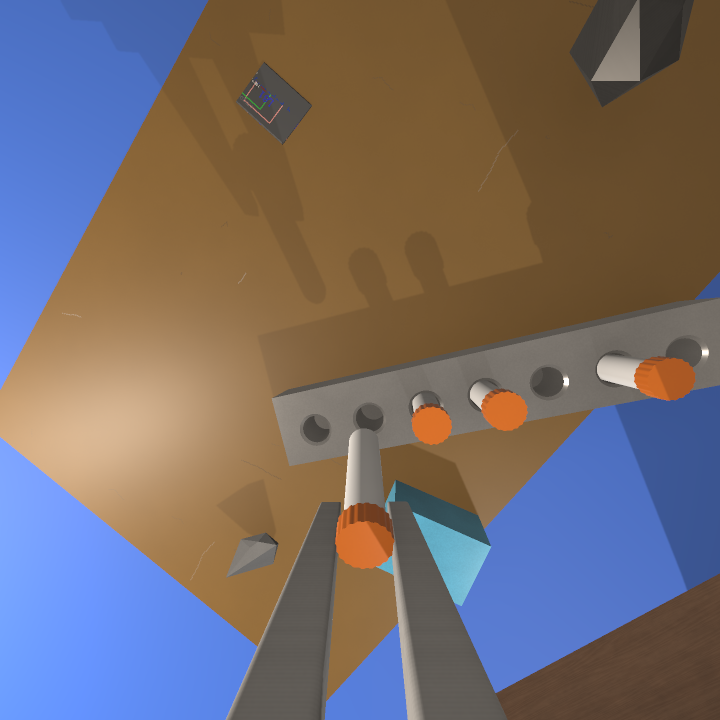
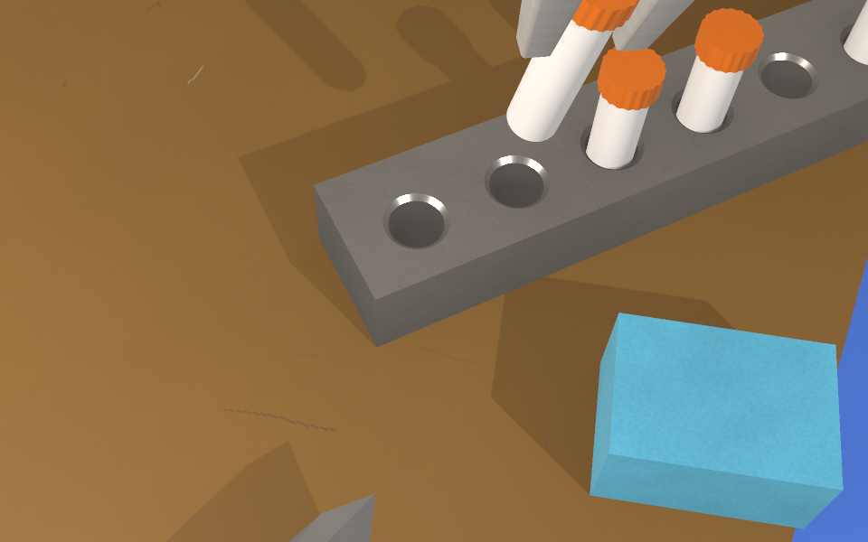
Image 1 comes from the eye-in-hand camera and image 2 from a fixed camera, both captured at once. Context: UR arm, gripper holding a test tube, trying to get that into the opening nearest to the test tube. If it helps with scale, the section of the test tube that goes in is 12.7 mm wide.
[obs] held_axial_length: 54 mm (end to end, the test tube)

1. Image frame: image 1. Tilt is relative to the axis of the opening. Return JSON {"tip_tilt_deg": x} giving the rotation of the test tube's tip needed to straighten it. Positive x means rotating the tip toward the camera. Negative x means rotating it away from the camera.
{"tip_tilt_deg": -7}

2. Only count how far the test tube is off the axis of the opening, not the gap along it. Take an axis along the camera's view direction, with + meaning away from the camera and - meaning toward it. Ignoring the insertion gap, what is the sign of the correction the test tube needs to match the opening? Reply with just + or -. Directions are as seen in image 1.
-

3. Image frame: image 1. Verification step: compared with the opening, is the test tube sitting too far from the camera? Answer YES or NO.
YES

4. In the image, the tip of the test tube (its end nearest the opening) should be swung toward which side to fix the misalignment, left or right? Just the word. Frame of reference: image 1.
right

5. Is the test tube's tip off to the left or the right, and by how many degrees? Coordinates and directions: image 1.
The left, 9°

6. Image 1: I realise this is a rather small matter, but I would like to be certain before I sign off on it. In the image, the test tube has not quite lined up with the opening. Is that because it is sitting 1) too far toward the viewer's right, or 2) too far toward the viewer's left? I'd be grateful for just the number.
1
